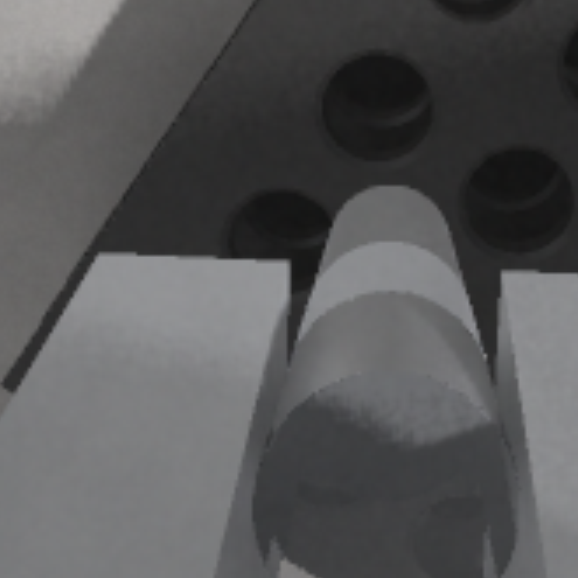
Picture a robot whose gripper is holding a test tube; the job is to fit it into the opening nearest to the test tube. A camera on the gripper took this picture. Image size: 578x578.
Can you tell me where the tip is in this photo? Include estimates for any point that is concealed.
(389, 244)
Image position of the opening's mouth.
(377, 110)
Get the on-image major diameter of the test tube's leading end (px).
110
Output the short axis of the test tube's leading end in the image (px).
108
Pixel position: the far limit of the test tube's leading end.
(385, 299)
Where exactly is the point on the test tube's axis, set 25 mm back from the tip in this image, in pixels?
(389, 288)
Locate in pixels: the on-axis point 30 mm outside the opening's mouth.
(369, 185)
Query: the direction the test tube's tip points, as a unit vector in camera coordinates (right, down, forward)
[-0.02, 0.05, 1.00]
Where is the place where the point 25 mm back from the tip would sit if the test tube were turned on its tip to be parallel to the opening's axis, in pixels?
(383, 348)
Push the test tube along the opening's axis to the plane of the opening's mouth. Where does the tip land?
(395, 142)
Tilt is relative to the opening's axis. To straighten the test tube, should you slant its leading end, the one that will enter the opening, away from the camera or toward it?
toward
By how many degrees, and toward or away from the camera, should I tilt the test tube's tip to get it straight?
13 degrees, toward the camera.
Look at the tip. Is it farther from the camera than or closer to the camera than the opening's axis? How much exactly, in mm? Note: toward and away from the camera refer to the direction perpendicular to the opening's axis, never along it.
4.4 mm farther
